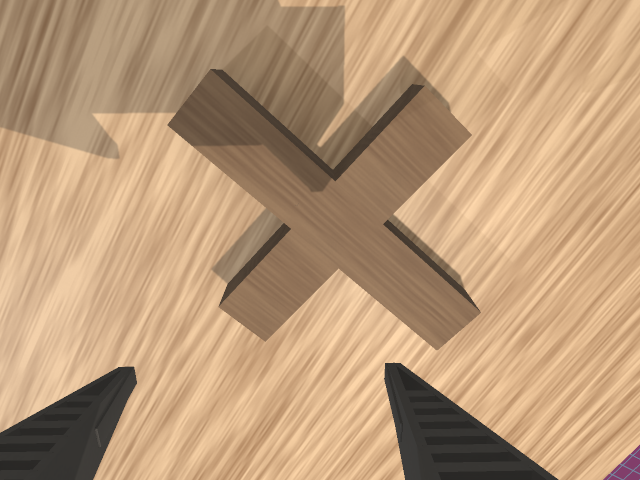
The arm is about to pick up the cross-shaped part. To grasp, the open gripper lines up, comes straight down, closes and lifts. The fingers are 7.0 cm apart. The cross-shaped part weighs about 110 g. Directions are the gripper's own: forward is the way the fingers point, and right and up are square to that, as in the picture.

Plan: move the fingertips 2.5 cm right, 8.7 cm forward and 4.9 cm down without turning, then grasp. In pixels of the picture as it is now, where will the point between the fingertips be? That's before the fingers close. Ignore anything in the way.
(334, 345)

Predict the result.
The fingers miss it, and close on air.

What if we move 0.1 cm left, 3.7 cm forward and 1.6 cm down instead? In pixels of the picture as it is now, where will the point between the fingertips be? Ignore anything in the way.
(271, 347)

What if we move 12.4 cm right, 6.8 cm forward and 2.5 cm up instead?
(579, 214)

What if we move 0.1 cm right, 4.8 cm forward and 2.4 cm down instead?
(279, 349)

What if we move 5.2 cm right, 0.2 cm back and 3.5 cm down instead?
(436, 469)
